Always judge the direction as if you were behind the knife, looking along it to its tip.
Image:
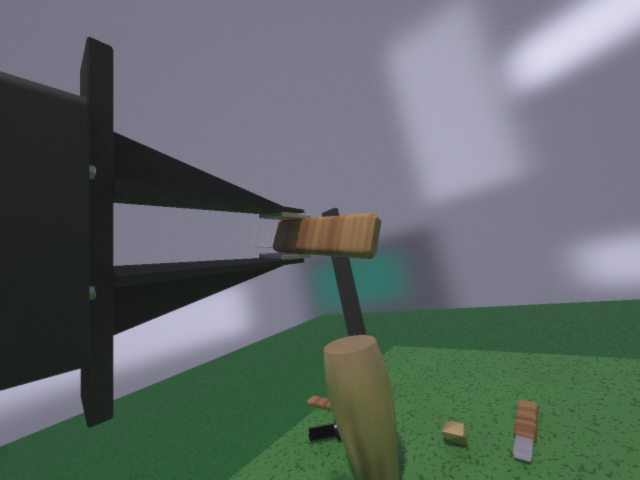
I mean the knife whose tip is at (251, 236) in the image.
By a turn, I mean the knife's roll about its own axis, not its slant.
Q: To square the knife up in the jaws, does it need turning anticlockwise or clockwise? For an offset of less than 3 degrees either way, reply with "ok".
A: anticlockwise
